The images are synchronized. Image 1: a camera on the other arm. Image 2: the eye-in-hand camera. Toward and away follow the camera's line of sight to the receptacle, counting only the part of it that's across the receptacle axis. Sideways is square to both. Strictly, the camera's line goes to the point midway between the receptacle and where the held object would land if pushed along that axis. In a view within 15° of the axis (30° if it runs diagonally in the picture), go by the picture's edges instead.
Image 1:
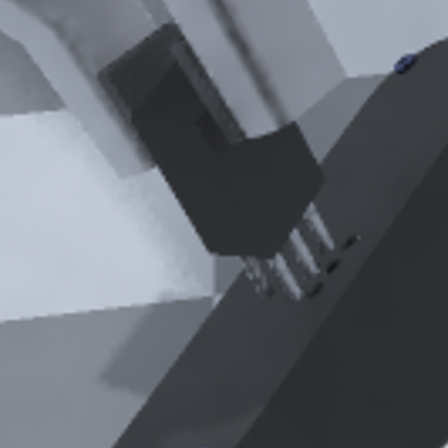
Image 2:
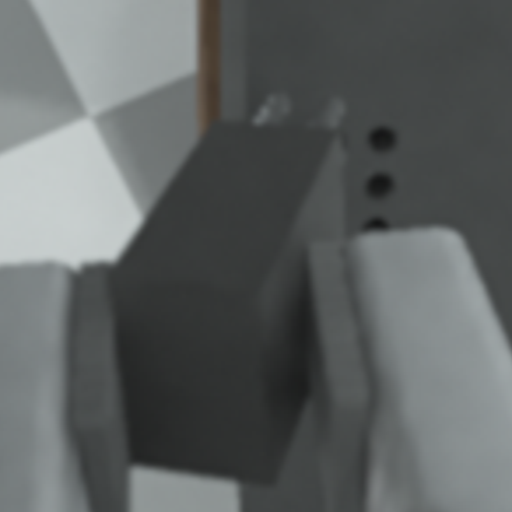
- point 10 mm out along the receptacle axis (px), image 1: (278, 221)
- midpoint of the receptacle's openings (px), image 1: (321, 268)
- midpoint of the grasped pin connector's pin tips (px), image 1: (298, 270)
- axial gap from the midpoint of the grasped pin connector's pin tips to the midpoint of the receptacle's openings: 5 mm

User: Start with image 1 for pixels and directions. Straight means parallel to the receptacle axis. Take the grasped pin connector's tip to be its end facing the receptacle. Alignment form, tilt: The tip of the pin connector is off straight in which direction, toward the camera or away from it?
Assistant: The tip is off straight by 17° away from the camera.
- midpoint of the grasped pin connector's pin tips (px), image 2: (308, 153)
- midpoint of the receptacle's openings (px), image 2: (354, 187)

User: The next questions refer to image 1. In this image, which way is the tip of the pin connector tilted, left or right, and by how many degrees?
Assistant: Left, 11 degrees
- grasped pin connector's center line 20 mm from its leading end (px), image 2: (252, 262)
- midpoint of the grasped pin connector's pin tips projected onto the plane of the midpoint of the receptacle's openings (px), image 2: (302, 129)

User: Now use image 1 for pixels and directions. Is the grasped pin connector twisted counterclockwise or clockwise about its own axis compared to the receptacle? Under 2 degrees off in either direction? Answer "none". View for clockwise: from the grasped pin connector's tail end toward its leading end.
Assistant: counterclockwise

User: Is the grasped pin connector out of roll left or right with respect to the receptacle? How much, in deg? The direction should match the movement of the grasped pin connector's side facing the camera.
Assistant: 4 degrees right
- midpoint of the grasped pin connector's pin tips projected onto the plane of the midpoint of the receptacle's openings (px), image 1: (321, 295)
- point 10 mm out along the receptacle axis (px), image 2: (371, 238)

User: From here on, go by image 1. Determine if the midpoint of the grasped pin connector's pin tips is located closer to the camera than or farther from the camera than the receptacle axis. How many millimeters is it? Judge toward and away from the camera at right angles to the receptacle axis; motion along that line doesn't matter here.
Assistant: 8 mm closer

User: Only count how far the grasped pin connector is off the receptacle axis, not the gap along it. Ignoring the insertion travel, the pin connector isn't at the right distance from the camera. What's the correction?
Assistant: Move it farther from the camera.
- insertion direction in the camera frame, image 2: [-0.06, -0.37, 0.93]

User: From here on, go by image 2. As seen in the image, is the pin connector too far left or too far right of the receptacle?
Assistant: Too far left

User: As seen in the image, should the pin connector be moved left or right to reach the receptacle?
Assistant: Right
